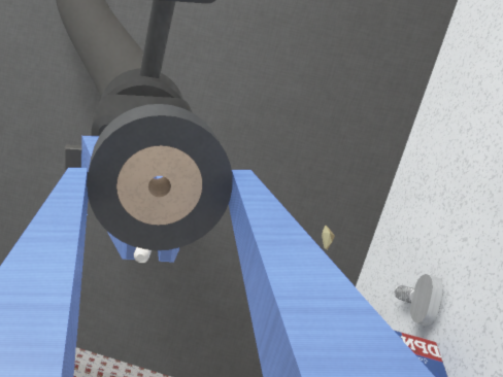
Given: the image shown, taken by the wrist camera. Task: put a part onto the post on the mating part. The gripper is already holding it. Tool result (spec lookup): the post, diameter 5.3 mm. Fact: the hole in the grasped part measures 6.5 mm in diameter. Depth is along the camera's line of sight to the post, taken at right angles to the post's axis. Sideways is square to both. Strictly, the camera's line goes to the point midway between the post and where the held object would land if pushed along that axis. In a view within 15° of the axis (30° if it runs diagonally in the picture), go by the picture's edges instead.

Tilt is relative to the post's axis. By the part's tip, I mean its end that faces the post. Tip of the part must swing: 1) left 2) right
2

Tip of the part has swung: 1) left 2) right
1

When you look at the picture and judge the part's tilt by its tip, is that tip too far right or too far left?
The tip is too far left.

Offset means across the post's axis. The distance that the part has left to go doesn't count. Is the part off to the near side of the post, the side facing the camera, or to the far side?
near

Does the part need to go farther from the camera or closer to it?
Farther from the camera, by 35 mm.

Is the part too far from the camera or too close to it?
Too close to the camera, by 35 mm.
